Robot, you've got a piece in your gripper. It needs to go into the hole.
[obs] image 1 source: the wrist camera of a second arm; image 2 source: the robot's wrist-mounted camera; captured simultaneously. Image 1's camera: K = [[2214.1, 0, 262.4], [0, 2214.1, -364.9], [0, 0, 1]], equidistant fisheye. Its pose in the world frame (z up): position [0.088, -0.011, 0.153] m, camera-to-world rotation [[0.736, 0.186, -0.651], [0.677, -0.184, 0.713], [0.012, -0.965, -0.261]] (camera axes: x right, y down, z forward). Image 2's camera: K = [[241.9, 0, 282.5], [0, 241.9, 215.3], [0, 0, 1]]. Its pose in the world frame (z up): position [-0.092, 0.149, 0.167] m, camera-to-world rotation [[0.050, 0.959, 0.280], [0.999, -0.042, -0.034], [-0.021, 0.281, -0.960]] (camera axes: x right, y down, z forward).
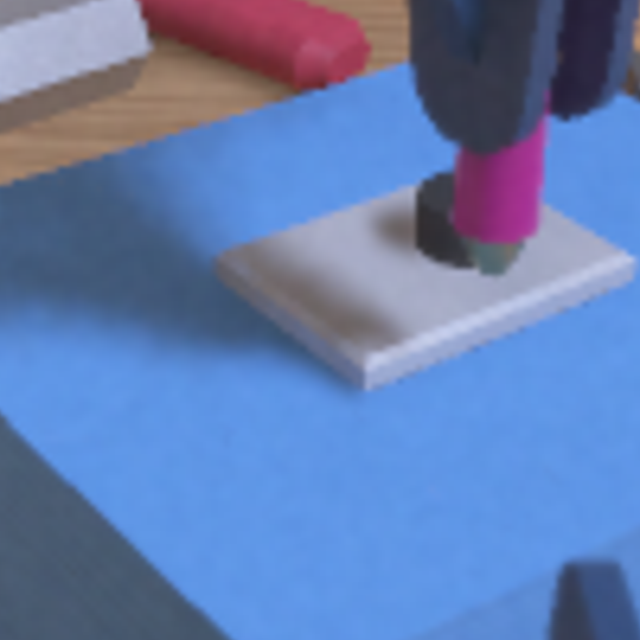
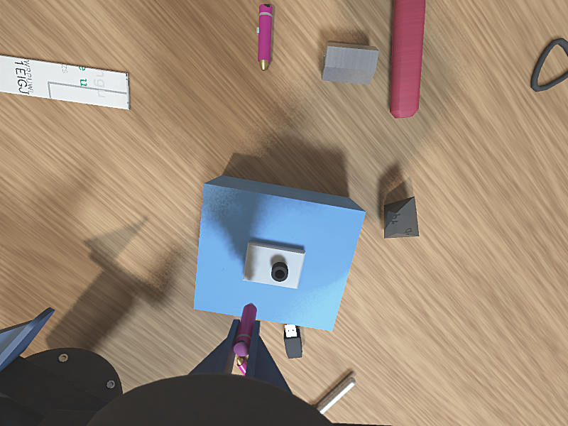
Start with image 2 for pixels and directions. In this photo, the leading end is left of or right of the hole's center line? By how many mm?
Left, 13.0 mm
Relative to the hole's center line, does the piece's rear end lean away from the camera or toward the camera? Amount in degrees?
Toward, 1.1°
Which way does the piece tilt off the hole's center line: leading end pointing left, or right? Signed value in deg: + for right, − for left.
-1.2
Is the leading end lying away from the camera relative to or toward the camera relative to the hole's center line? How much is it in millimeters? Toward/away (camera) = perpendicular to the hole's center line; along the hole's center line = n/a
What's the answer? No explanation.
Away, 18.5 mm
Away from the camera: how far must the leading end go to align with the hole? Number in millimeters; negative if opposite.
-18.5
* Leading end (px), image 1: (492, 269)
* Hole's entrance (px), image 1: (466, 193)
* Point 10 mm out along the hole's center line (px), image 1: (471, 102)
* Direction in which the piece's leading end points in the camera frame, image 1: [-0.02, 0.97, 0.23]
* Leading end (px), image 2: (251, 304)
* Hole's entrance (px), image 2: (279, 274)
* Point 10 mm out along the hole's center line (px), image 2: (278, 284)
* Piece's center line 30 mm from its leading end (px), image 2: (242, 347)
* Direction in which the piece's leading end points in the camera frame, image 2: [0.00, -0.27, 0.96]
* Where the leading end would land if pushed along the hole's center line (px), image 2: (252, 299)
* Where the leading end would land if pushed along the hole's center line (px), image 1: (489, 318)
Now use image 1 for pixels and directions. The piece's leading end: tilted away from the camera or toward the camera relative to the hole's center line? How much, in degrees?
Toward, 1.6°
